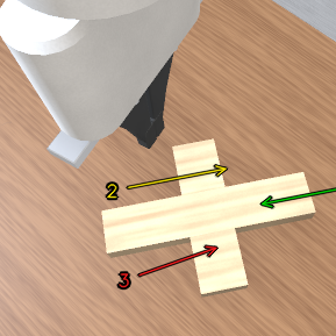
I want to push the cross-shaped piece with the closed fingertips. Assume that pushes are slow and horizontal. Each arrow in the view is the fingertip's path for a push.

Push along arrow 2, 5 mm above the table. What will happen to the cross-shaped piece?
It slides, and turns clockwise by about 35° (seen from above).
